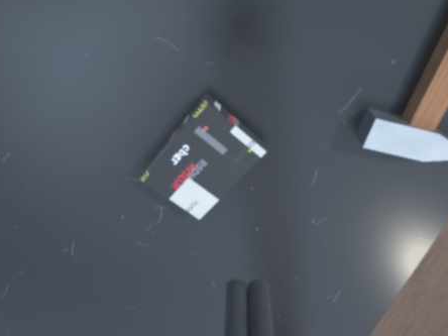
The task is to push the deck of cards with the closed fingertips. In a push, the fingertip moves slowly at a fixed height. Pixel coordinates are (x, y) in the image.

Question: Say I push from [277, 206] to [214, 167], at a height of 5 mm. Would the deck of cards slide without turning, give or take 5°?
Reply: Yes.
